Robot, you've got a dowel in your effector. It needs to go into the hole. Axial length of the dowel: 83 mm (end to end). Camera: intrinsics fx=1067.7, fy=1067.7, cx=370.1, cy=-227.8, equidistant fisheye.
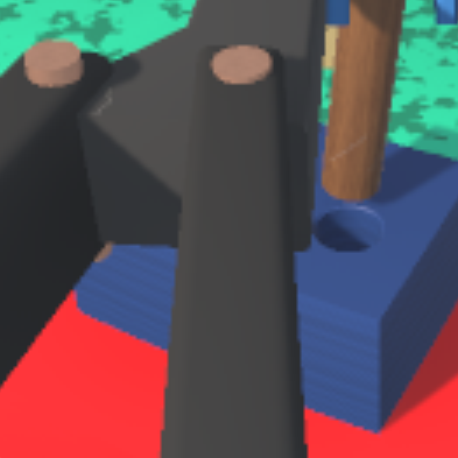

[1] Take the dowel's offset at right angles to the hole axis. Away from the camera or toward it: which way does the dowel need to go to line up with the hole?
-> toward
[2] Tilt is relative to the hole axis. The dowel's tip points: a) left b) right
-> a
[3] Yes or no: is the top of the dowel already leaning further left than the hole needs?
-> no
